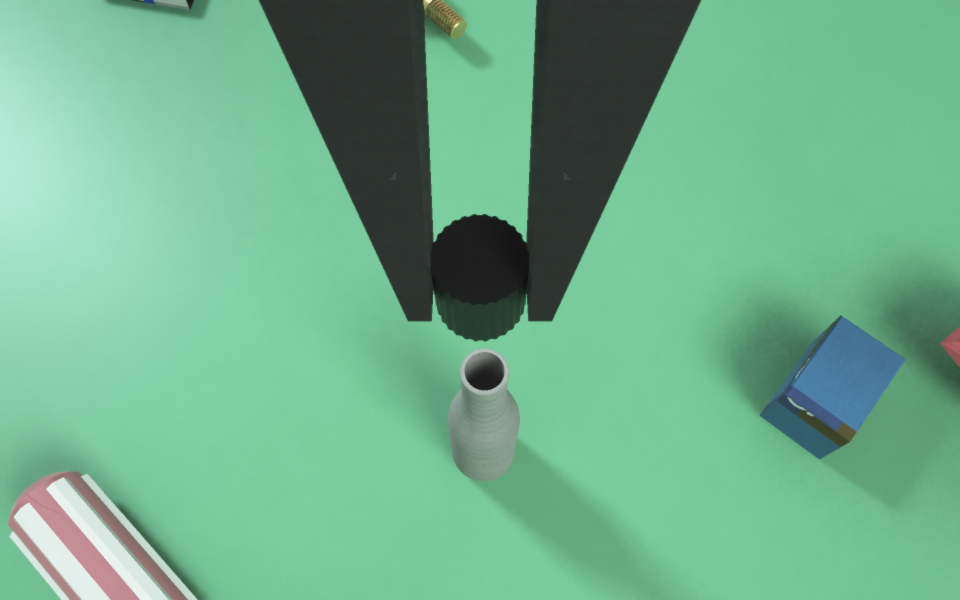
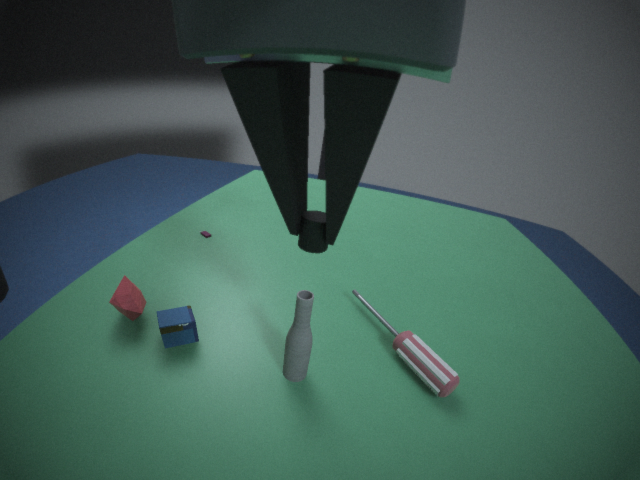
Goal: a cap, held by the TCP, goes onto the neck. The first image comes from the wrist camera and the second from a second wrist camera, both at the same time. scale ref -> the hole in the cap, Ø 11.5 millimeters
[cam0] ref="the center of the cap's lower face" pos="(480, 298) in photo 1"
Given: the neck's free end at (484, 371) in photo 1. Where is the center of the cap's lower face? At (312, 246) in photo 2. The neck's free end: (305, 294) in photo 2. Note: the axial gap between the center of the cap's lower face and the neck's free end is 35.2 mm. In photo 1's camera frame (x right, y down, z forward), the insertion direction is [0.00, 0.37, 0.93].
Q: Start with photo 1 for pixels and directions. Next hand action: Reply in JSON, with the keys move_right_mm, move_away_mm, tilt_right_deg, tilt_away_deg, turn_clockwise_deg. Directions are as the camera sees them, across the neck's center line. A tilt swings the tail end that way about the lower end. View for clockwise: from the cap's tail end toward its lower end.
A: {"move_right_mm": 0.9, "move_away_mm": -2.6, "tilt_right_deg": 1, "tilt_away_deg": 0, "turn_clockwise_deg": 0}
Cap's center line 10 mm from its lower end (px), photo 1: (480, 276)
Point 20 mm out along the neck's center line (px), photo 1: (485, 340)
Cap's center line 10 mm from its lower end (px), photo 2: (315, 229)
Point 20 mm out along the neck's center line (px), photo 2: (309, 267)
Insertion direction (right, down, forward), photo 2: [-0.13, 0.90, 0.41]
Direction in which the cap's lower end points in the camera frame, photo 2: [-0.14, 0.90, 0.41]
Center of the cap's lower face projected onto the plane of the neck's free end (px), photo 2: (305, 297)
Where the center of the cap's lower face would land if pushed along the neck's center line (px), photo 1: (480, 359)
